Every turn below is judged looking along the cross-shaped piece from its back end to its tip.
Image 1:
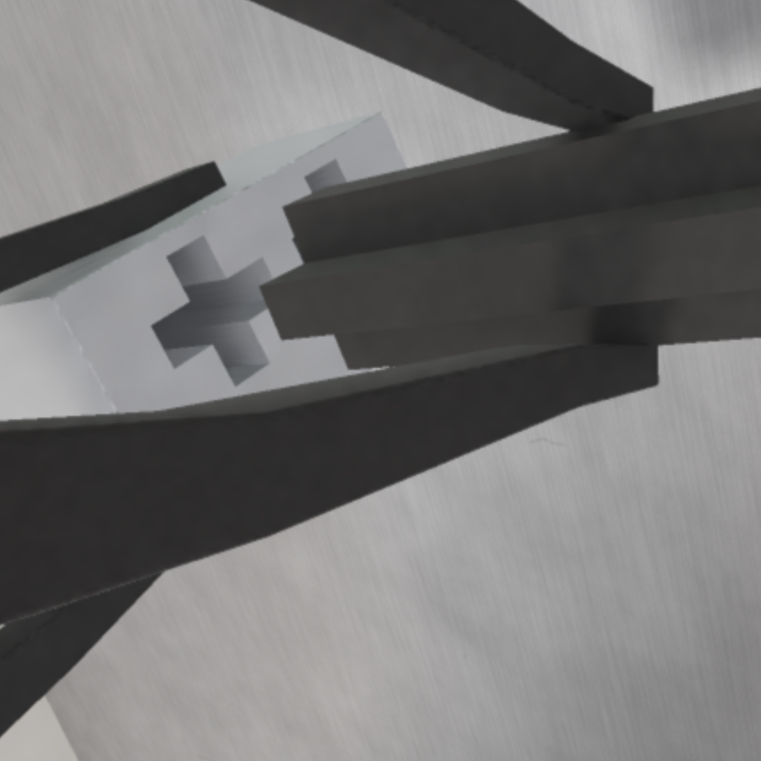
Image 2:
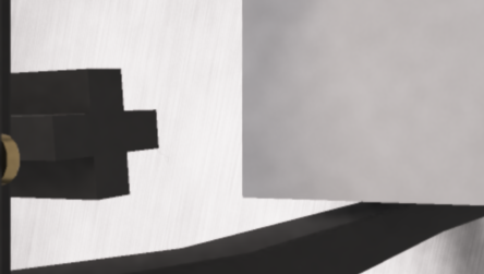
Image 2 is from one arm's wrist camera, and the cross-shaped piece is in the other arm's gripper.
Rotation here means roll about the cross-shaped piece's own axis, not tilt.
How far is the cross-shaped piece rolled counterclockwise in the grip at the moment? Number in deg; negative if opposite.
24
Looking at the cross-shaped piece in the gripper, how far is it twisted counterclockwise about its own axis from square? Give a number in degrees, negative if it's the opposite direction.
24
